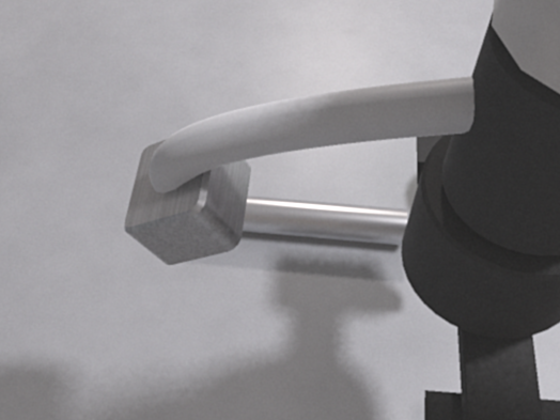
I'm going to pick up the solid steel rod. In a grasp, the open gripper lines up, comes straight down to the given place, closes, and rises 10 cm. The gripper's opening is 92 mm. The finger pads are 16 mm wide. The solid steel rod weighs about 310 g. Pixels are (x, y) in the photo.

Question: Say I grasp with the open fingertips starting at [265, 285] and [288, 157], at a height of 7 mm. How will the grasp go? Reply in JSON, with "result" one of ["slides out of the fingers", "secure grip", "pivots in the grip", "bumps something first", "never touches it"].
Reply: {"result": "secure grip"}
